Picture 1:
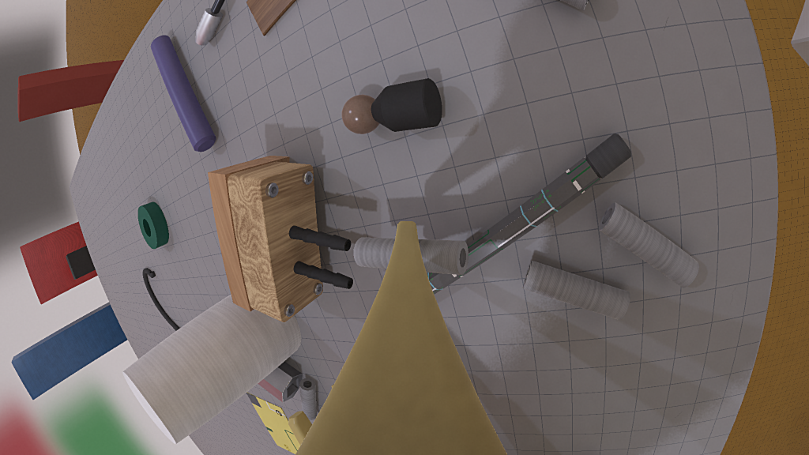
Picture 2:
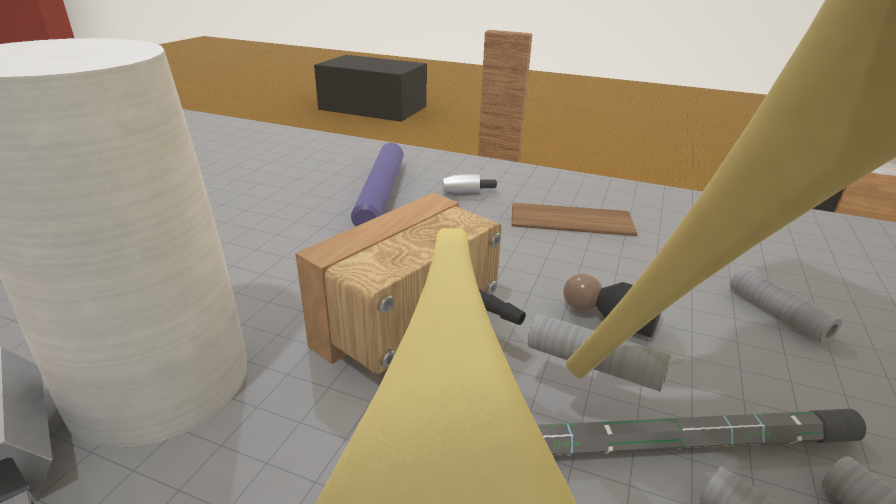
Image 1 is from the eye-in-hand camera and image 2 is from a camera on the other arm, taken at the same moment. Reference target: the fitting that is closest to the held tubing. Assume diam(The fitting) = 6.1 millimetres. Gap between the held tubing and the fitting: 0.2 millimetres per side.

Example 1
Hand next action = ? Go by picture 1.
Swing the held tubing's back end 8° down in the image and 7° farther from the camera, pivoting on its leading end. Shift the held tubing 1.2 mm up in the image and 1.5 mm closer to the camera. Then guide it straight on.
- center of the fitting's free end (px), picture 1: (347, 245)
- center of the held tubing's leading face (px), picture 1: (361, 251)
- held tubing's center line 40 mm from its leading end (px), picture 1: (458, 257)
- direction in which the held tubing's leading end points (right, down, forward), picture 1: [-0.87, -0.01, 0.49]
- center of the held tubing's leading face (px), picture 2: (534, 330)
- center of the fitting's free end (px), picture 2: (521, 318)
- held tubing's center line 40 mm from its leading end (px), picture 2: (660, 371)
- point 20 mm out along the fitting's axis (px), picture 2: (574, 344)
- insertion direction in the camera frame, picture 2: [-0.76, -0.34, 0.55]
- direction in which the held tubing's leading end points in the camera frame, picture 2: [-0.86, -0.24, 0.45]
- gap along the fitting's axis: 6.1 mm
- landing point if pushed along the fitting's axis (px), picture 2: (518, 322)
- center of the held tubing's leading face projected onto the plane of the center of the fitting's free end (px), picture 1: (349, 248)

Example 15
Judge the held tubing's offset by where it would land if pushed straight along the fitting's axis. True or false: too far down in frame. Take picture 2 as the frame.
True
